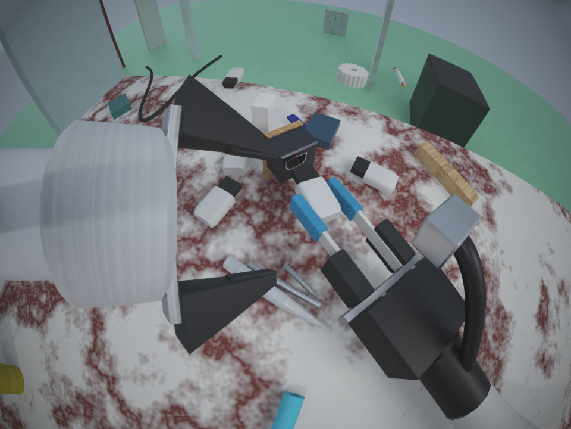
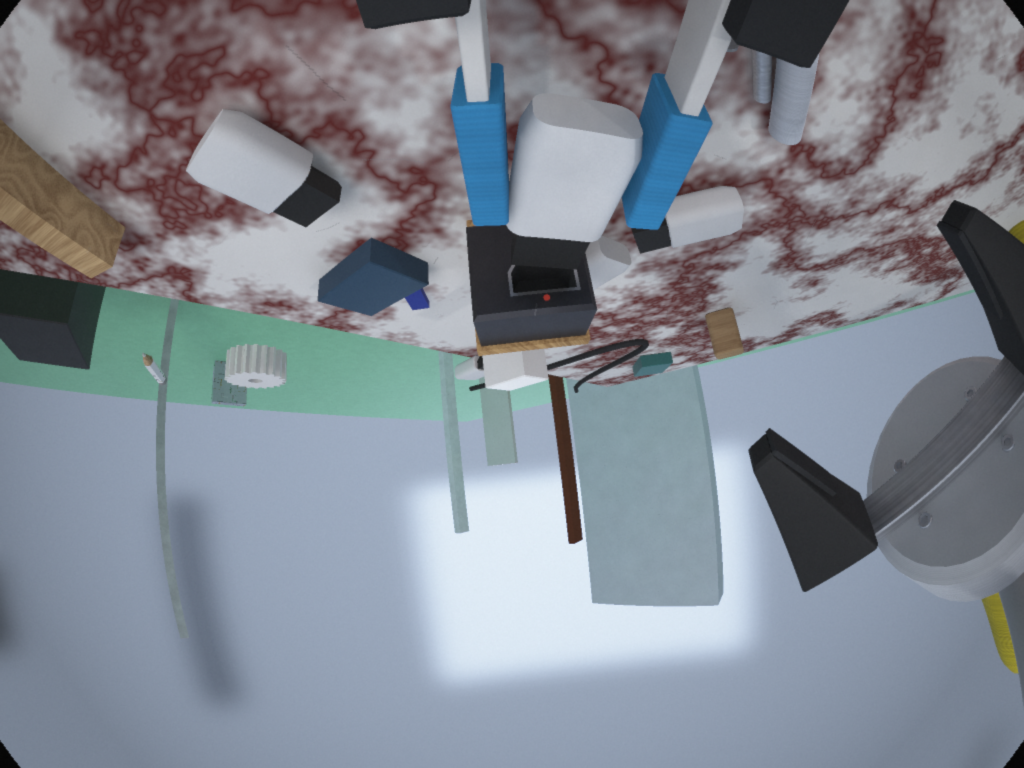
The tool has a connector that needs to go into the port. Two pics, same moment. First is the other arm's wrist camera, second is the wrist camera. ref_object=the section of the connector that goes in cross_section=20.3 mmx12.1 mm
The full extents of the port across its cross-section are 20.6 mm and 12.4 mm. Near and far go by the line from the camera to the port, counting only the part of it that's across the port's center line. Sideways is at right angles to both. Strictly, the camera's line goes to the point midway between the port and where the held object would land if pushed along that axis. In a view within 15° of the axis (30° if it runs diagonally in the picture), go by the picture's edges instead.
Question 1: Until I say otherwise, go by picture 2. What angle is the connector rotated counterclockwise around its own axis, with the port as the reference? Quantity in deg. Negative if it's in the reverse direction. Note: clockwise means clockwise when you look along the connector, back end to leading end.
-6
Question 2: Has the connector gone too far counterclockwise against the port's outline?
No
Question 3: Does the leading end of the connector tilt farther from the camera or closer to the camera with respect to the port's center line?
Closer
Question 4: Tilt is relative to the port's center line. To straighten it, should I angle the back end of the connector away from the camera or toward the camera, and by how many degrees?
Toward the camera, 5 degrees
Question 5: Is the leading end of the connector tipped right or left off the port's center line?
Left
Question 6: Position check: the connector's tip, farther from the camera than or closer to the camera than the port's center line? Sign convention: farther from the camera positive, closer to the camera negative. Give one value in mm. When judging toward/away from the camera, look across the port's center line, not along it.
+3.5
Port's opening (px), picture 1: [296, 162]
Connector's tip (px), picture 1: [300, 170]
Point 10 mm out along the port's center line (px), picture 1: [302, 169]
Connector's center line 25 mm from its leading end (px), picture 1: [313, 191]
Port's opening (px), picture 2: [542, 273]
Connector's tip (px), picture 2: [543, 251]
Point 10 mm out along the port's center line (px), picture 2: [544, 257]
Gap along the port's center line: 7.9 mm
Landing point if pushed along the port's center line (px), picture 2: [542, 263]
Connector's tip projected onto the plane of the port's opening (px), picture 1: [295, 164]
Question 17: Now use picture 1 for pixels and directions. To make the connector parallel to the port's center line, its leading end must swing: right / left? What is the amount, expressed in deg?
9° left
